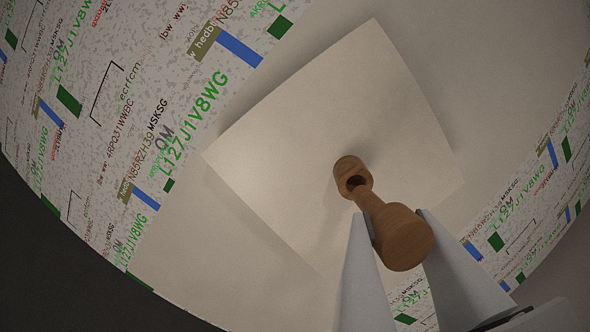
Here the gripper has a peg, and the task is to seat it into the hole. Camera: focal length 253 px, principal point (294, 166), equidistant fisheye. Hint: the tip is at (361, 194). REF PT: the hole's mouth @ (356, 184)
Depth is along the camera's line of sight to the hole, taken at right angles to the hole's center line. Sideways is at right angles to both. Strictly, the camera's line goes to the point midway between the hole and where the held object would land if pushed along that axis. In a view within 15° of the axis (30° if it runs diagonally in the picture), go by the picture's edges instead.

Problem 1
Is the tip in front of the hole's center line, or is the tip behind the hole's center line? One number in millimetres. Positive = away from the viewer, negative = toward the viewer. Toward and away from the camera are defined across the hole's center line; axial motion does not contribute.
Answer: +1
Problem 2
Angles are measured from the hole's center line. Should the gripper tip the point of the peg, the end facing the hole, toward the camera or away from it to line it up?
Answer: Toward the camera
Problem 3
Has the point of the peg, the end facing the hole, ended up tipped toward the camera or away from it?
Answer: Away from it
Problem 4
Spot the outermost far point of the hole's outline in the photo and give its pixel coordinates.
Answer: (359, 192)
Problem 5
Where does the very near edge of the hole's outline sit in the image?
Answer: (352, 176)
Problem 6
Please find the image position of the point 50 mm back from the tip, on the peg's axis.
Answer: (399, 236)
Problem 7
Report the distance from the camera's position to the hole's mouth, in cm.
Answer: 14.9 cm
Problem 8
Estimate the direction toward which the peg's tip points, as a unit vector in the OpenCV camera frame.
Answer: [-0.05, -0.21, 0.98]
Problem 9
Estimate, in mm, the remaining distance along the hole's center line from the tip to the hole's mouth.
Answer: 11 mm
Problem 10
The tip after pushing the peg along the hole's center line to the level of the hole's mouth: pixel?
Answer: (356, 185)
